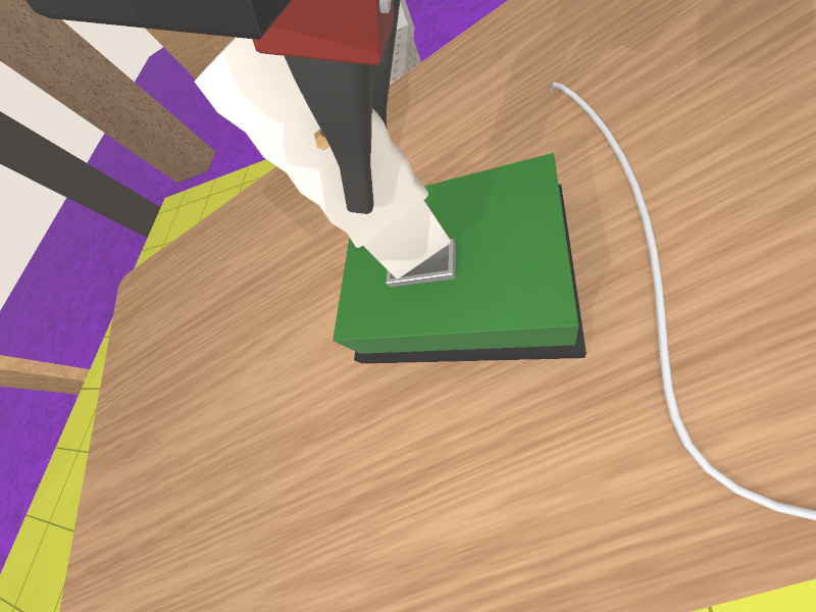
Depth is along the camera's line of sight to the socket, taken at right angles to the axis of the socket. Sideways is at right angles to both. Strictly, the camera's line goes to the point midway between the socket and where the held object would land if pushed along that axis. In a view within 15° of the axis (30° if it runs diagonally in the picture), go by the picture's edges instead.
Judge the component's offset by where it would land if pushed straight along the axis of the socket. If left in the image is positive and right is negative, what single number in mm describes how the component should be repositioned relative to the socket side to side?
+2.6 mm

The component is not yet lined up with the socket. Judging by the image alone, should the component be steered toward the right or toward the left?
Toward the left

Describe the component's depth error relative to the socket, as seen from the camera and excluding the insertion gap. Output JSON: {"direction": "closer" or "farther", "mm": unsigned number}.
{"direction": "closer", "mm": 4.6}

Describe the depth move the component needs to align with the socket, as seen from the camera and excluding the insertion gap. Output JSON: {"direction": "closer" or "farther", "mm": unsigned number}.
{"direction": "farther", "mm": 4.6}

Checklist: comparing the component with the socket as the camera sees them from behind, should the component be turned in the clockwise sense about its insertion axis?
Yes

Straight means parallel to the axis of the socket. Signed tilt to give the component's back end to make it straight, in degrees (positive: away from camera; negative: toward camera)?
-12°

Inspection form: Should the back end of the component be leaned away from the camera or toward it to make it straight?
The back end should be leaned 12° toward the camera.

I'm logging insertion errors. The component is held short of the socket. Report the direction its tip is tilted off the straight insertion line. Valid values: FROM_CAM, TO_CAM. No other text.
TO_CAM

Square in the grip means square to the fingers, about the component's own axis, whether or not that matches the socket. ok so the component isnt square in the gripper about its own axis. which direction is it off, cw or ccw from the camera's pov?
ccw

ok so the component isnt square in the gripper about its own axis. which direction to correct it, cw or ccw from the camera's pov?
cw

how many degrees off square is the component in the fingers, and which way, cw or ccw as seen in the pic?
27° ccw

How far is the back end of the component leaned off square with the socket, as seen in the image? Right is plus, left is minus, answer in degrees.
-2°

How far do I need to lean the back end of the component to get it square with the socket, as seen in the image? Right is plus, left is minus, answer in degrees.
2°
